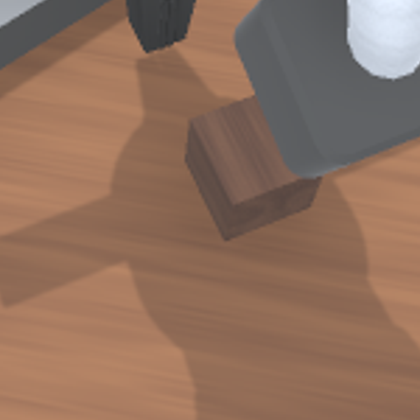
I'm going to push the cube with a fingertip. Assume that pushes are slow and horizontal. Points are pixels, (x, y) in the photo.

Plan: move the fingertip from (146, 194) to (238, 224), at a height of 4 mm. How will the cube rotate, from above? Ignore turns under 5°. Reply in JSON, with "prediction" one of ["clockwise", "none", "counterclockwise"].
{"prediction": "counterclockwise"}
